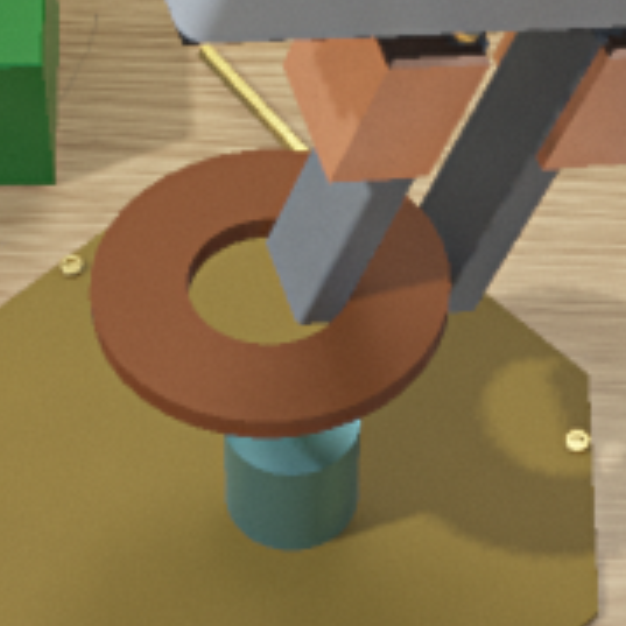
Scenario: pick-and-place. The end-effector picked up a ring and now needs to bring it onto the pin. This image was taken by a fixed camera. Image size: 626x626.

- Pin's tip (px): [291, 418]
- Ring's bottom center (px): [270, 298]
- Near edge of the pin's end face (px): [292, 474]
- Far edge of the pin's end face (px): [291, 362]
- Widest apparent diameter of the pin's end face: 137 px
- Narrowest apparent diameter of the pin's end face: 111 px
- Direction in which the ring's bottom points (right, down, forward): [0.04, 0.60, 0.80]
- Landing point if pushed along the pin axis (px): [271, 429]

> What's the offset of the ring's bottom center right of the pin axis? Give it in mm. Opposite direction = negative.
-4

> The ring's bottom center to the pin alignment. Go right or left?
Right

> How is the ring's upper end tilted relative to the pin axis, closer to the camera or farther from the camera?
Farther

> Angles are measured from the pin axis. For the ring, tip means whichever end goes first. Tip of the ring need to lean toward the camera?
No

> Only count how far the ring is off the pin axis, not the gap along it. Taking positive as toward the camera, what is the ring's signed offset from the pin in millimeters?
+3 mm

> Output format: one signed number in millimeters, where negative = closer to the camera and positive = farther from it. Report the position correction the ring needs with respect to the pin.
3
